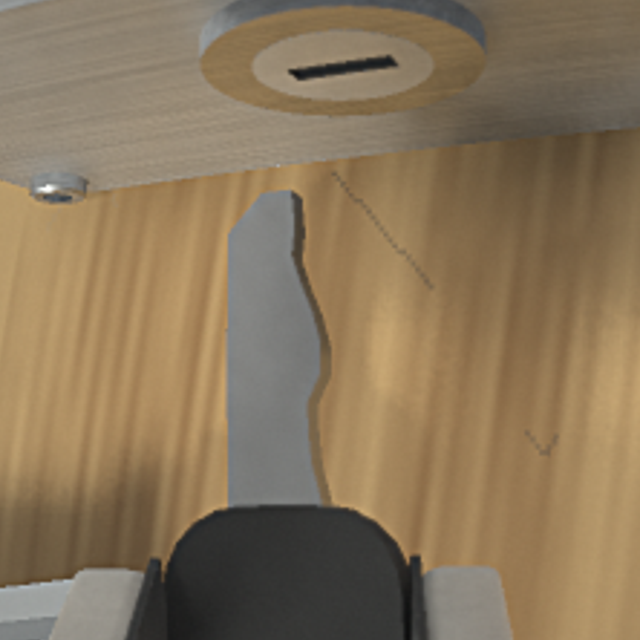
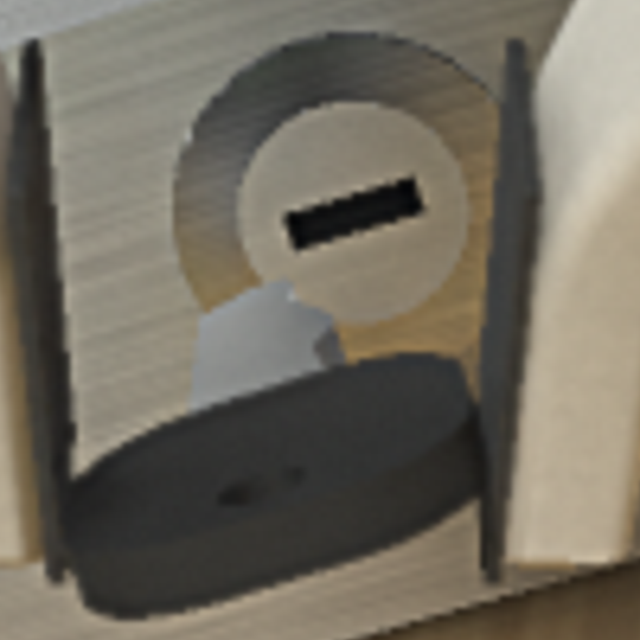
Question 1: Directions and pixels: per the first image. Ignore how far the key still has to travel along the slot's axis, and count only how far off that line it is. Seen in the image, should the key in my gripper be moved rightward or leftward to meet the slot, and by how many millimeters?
Rightward, 4.8 mm
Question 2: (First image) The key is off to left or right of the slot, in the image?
Left
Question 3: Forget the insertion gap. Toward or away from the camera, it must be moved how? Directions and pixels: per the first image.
Toward the camera
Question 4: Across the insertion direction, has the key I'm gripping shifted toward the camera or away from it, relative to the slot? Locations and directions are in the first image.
It has shifted away from the camera.
